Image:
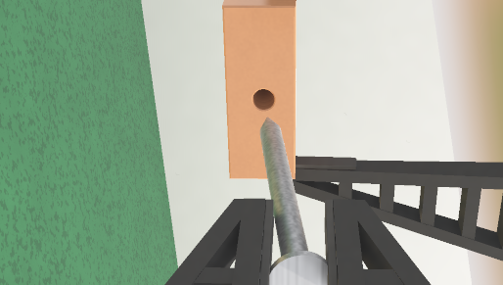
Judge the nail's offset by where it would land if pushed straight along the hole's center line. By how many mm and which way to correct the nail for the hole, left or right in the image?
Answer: 1 mm left

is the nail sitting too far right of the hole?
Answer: yes

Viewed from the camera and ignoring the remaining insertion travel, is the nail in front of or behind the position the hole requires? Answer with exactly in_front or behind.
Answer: in_front

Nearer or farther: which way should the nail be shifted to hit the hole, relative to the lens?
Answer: Farther

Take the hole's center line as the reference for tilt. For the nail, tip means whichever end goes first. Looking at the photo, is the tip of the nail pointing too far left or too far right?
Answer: It's pointing too far left.

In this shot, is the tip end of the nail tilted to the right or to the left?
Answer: It's tilted to the left.
